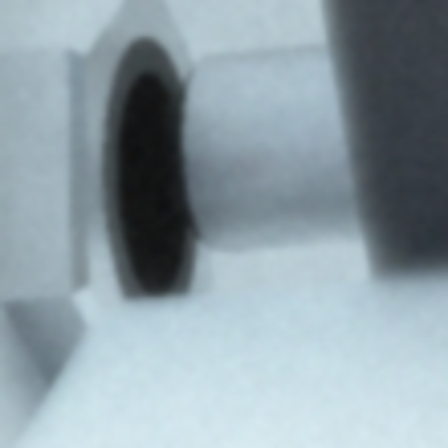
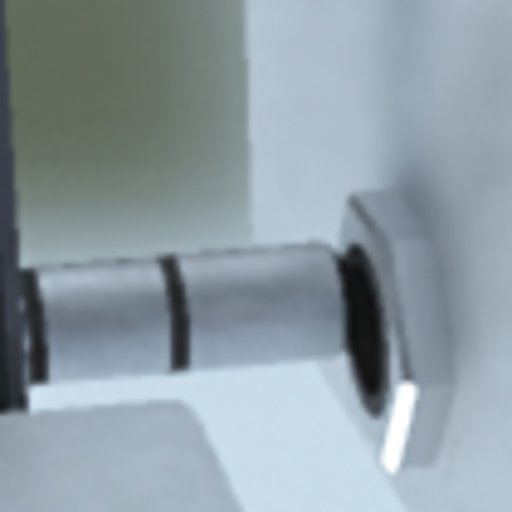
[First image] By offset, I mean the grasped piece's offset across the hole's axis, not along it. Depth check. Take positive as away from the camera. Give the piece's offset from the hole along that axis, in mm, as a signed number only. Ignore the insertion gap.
+3.0

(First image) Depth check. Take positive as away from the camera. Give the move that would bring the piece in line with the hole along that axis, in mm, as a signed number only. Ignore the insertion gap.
-3.0

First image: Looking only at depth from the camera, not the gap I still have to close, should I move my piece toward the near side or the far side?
Toward the near side.

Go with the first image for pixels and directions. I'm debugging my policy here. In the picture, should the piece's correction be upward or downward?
Downward
